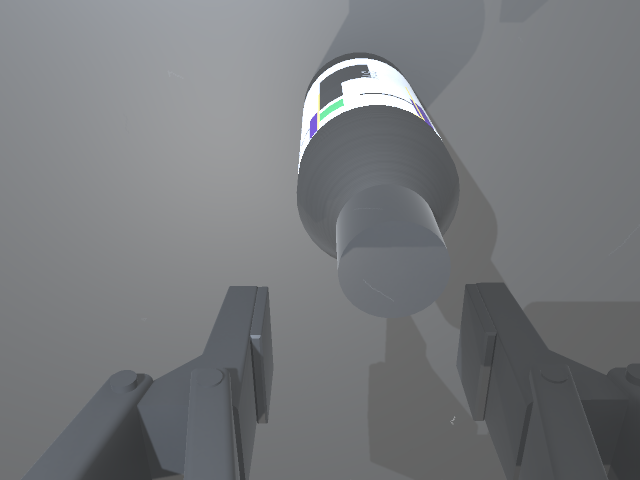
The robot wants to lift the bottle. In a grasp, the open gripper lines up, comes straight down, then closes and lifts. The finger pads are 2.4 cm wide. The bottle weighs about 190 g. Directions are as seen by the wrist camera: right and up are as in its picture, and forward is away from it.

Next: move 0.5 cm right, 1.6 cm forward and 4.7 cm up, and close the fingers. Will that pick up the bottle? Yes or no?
No

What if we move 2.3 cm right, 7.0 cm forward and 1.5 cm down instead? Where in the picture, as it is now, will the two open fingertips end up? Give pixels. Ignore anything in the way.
(353, 340) and (479, 338)

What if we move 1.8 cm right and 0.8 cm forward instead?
(345, 324) and (524, 322)
